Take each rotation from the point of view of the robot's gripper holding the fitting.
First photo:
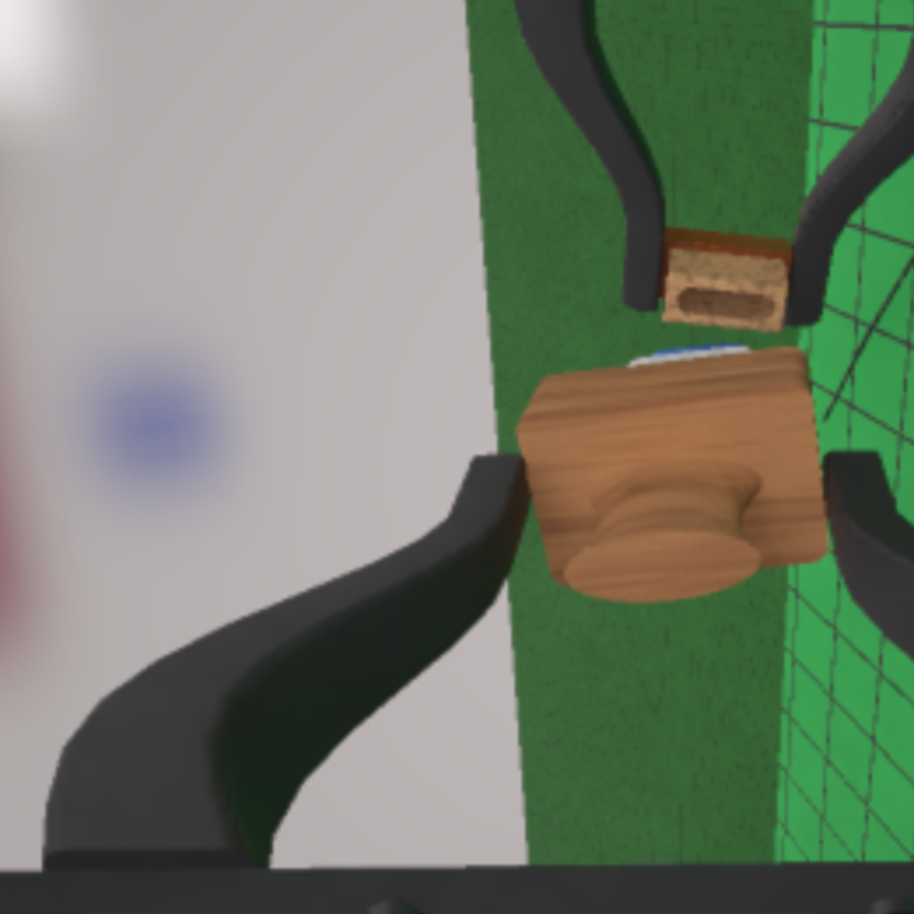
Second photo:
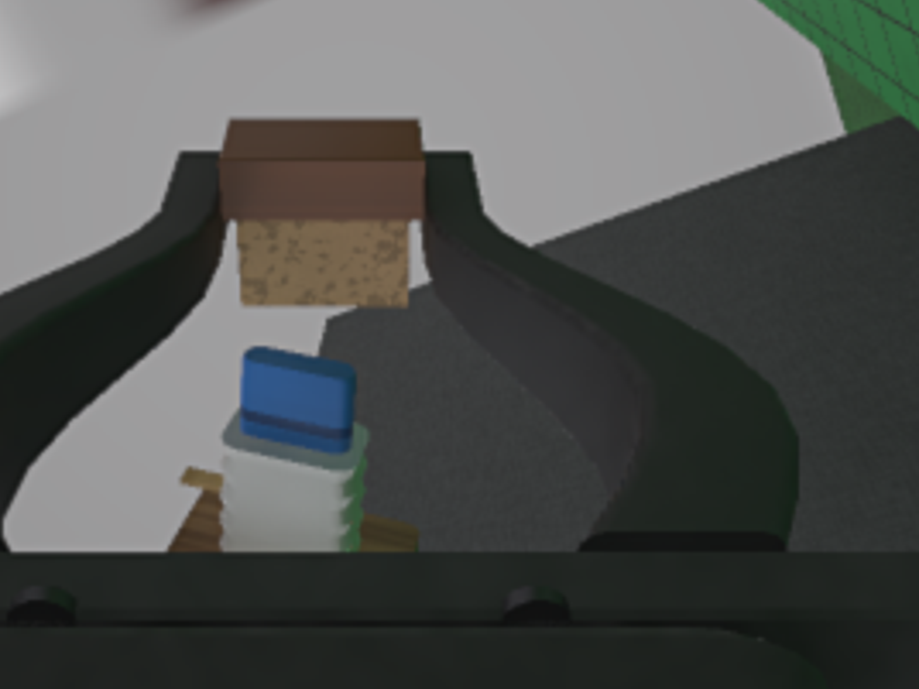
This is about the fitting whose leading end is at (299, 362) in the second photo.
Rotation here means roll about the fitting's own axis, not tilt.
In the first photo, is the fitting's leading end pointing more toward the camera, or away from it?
away
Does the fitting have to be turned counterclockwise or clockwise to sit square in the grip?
clockwise
